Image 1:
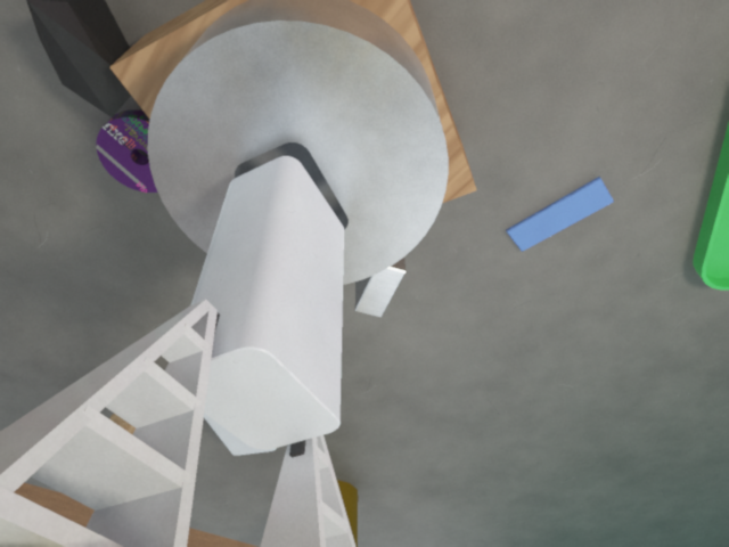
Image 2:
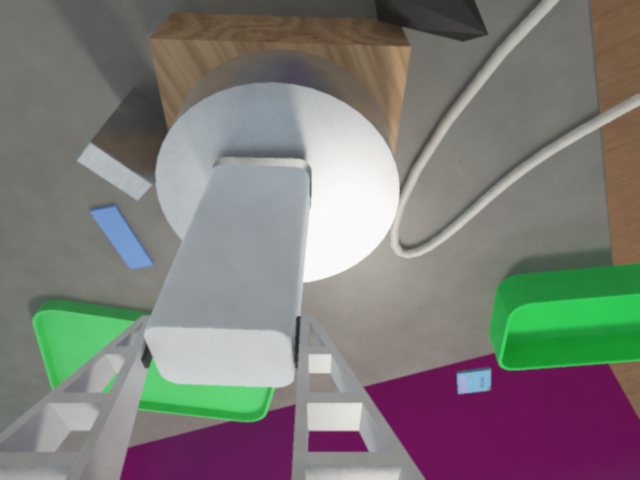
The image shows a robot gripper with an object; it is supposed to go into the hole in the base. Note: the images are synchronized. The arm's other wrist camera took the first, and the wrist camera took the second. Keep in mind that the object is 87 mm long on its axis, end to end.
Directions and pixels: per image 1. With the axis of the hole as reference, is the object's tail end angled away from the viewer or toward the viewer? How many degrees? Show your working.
If it were straight, the object would be seen about 35° from end-on
It's seen about 37° from end-on
Its tail end leans 37 - 35 = 2° away from the viewer, so its leading end points toward the viewer
Answer: 2° away
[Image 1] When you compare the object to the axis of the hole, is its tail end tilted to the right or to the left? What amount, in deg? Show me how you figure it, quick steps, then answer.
Leading end at x=288, y=210
50 mm back along its center line: x=274, y=303
If it were straight, that would be at x=271, y=299
The difference has a component of 4.1 px to the right
At about 3.18 px/mm, that's 4.1 / 3.18 = 1.3 mm
Its tail end leans asin(1.3 / 50) = 1° that way, so its leading end points to the left
Answer: 1° right
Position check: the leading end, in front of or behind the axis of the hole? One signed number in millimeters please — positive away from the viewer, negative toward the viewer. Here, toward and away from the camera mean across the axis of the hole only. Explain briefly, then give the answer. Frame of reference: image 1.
Image 1: leading end at x=288, y=210, hole at x=293, y=199
Image 2: leading end at x=261, y=194, hole at x=263, y=188
Let g be the gap along the axis, d the offset away from image 1's camera, and s the offset to the right in image 1
s ≈ -0.9 mm
In image 1 it looks 4.5 mm out along the axis: 0.55 g + 0.83 d = 4.5
In image 2 it looks 2.9 mm out along the axis: 0.57 g - 0.39 d + 0.72 s = 2.9
Solving: g = 6.8 mm, d = 0.9 mm
Answer: 0.9
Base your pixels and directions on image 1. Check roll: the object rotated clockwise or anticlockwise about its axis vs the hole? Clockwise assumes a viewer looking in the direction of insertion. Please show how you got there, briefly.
Across its leading end, its midline runs from x=256, y=224 to x=323, y=195
Matched to the hole, that would run from x=255, y=224 to x=323, y=196
So it's rolled about 2° anticlockwise
Answer: Anticlockwise
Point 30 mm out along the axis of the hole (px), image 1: x=284, y=245
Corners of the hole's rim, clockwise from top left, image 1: x=227, y=169, x=300, y=136, x=354, y=227, x=287, y=252
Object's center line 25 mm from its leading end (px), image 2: x=253, y=229
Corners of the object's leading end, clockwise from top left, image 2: x=208, y=164, x=309, y=166, x=310, y=222, x=219, y=219
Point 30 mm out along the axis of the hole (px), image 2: x=256, y=229
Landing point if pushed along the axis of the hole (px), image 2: x=263, y=185
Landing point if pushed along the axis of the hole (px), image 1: x=290, y=201
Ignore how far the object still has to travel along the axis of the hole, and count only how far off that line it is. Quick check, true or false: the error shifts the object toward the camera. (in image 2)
True
